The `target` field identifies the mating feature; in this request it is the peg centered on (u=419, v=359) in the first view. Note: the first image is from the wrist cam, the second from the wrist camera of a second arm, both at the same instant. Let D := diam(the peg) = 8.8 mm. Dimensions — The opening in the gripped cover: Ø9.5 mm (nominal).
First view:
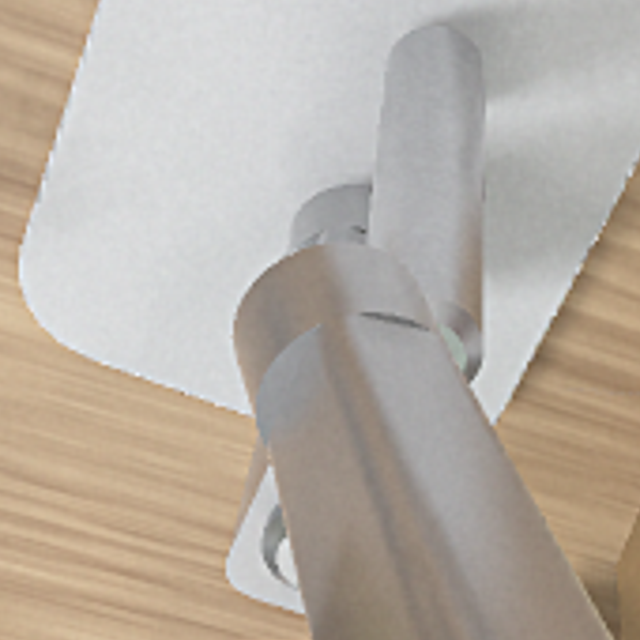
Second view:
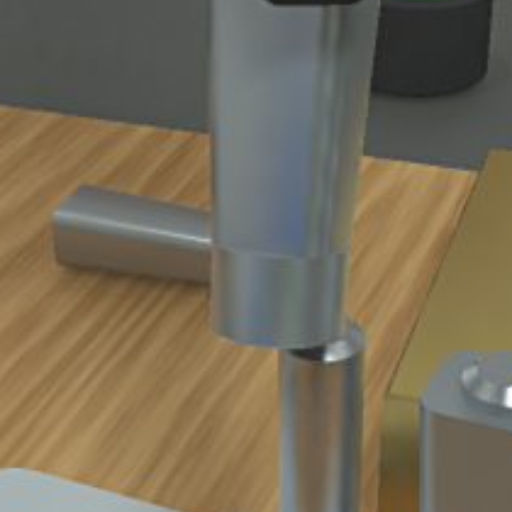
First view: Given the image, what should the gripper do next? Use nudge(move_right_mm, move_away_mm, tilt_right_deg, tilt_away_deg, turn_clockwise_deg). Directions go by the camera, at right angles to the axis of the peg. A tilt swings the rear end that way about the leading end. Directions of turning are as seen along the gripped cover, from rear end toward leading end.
nudge(6.1, 3.9, -16, -1, 0)
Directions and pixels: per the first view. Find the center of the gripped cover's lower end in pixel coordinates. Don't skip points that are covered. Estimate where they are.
[329, 325]
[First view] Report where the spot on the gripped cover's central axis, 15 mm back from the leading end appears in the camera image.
[382, 465]
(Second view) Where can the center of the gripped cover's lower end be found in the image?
[276, 330]
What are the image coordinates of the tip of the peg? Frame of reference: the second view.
[322, 327]
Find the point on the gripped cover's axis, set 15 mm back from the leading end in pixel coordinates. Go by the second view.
[284, 171]
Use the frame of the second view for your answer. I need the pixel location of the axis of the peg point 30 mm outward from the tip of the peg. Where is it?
[327, 31]
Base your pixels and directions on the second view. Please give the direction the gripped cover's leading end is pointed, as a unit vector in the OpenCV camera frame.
[-0.03, 0.93, 0.36]
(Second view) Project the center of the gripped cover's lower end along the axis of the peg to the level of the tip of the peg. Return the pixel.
[276, 358]
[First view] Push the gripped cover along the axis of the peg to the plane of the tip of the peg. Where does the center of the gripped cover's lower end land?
[332, 301]
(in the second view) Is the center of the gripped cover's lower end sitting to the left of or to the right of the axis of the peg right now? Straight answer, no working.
Left
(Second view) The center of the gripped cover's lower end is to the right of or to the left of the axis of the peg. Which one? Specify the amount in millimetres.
Left, 4.5 mm
